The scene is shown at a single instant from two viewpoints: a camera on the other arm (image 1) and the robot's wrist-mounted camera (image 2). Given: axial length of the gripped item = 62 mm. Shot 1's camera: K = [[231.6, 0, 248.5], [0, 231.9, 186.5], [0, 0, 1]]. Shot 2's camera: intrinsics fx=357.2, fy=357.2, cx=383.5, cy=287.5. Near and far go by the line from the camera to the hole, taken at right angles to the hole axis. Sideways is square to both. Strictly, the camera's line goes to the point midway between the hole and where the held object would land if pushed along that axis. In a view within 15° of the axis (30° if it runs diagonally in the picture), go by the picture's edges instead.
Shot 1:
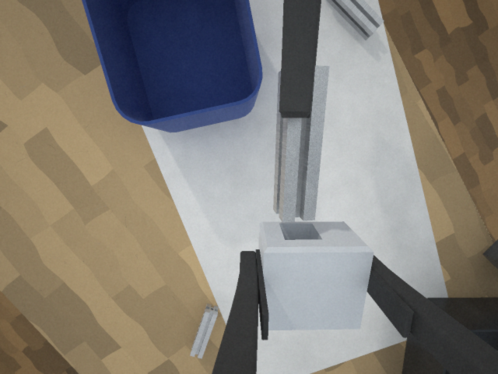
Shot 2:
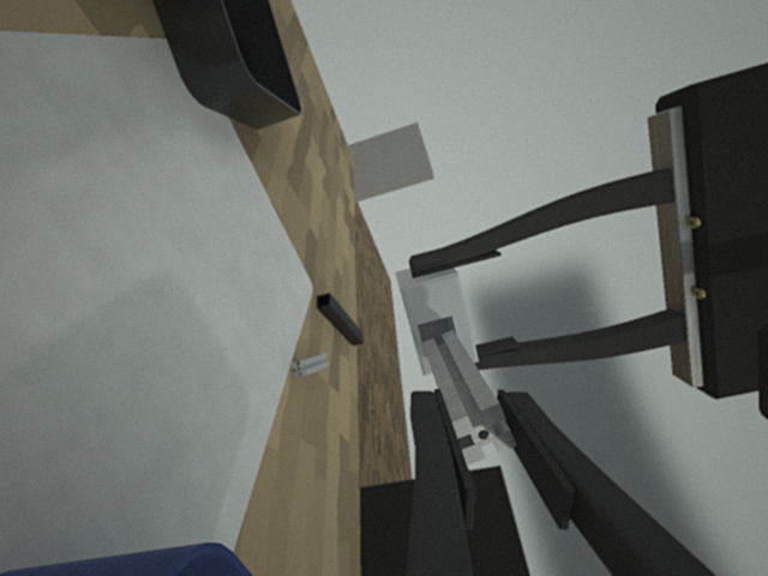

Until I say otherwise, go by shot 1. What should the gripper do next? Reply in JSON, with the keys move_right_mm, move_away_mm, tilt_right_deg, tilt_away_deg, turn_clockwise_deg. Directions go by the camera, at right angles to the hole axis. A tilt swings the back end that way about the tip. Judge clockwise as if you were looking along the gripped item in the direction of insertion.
{"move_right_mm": 3.5, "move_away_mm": 0.8, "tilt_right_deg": 0, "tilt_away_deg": 0, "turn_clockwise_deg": 9}

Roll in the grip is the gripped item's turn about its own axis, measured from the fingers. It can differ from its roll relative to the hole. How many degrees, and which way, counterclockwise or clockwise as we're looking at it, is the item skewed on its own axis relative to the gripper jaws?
25 degrees counterclockwise

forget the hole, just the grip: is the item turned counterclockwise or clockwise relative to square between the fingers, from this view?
counterclockwise
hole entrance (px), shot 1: (299, 230)
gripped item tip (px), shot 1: (292, 214)
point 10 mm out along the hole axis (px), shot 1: (300, 211)
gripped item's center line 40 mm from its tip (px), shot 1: (298, 126)
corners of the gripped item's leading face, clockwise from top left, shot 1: (273, 209), (301, 207), (315, 220), (282, 222)
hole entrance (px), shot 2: (438, 336)
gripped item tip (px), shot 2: (443, 350)
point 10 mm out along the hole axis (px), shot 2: (442, 344)
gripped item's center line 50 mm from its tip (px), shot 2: (472, 412)
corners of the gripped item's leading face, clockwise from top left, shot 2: (422, 342), (453, 329), (465, 358), (434, 370)
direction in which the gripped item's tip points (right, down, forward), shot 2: [-0.02, -0.22, 0.98]
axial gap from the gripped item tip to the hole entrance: 0.8 cm
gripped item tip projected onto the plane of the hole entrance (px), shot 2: (440, 343)
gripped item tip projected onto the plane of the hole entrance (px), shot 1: (291, 230)

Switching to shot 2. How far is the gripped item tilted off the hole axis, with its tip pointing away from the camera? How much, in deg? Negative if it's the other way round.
0
